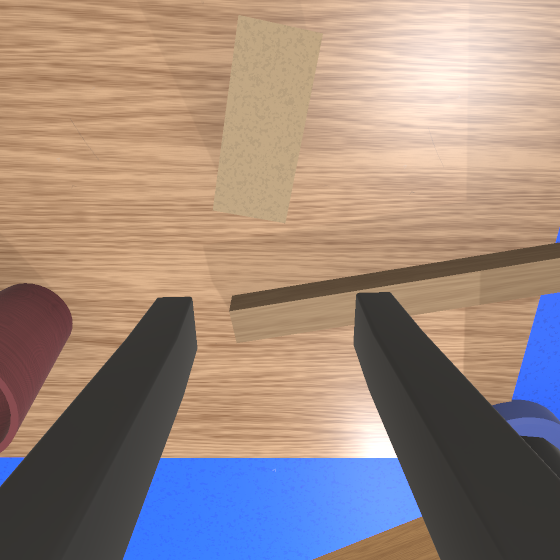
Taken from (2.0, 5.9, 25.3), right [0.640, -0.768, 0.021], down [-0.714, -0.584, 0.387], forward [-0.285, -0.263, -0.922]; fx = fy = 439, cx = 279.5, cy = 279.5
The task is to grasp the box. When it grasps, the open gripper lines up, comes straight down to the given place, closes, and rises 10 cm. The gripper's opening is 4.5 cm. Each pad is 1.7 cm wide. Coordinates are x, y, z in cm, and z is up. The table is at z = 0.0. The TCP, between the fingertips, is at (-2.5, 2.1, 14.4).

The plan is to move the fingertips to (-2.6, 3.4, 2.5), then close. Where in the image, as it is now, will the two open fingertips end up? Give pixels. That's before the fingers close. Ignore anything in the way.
(208, 202) and (293, 201)

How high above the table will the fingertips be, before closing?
2.5 cm

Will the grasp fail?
No

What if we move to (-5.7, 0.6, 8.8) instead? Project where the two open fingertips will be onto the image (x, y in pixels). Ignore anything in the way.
(200, 333) and (305, 330)

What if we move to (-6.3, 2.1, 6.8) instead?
(172, 302) and (269, 300)

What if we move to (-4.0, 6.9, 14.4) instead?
(10, 262) and (182, 258)

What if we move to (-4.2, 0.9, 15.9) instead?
(184, 418) and (352, 414)

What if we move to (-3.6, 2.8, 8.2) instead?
(189, 260) and (297, 258)

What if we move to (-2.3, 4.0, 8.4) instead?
(181, 220) and (295, 218)

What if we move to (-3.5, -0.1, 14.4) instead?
(234, 386) and (383, 382)

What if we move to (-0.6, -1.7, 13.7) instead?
(334, 341) and (481, 338)
